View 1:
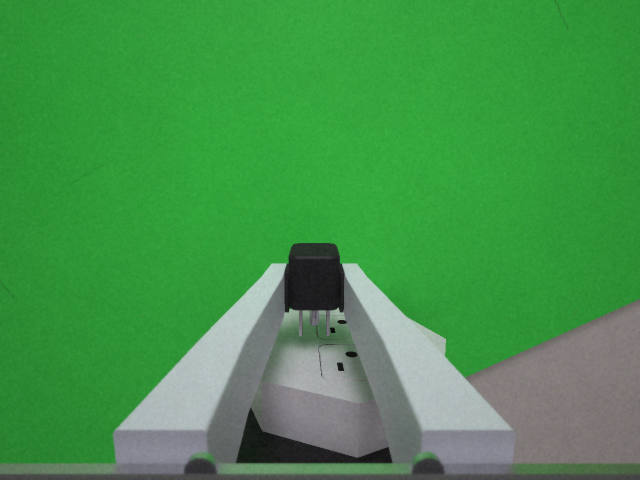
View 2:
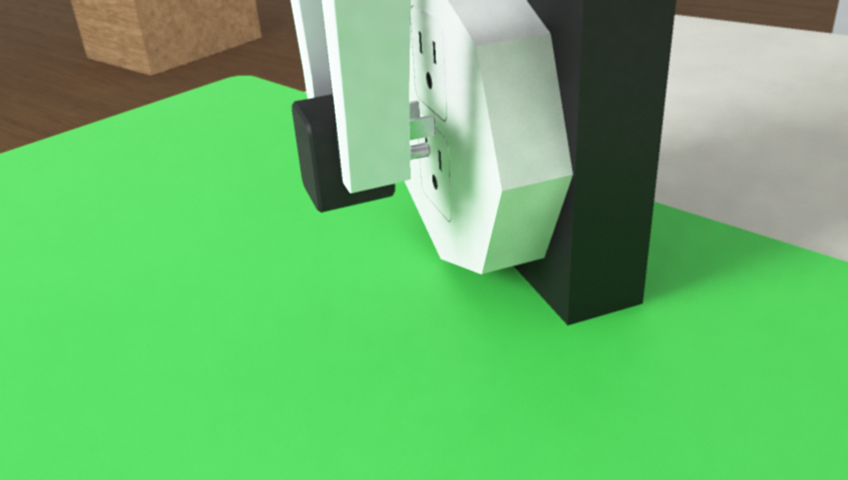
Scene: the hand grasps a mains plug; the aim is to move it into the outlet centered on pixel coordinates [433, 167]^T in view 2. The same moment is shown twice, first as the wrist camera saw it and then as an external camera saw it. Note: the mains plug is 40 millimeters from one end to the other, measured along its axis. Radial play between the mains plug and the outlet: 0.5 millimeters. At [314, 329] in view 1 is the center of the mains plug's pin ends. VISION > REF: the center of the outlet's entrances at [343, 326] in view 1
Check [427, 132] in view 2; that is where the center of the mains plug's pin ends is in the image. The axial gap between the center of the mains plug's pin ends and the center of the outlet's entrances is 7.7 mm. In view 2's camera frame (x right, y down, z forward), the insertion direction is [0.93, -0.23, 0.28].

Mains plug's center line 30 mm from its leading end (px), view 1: [314, 269]
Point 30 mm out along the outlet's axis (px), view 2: [351, 184]

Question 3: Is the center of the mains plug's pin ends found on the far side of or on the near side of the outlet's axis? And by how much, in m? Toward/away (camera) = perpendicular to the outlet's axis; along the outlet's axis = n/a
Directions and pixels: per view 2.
Near side, 0.024 m

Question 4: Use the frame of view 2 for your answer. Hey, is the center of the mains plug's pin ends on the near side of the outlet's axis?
Yes
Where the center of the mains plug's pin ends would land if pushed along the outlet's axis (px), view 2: [449, 127]
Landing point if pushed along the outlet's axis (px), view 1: [314, 344]

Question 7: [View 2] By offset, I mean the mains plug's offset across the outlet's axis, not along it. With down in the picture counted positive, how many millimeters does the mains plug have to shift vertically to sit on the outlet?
12 mm
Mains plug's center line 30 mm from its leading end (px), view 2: [336, 151]
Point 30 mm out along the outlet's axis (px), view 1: [345, 273]

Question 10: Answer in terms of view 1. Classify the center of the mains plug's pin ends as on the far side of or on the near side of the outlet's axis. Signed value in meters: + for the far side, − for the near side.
-0.023

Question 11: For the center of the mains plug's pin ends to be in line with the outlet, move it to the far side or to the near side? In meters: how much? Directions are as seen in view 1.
Far side, 0.023 m
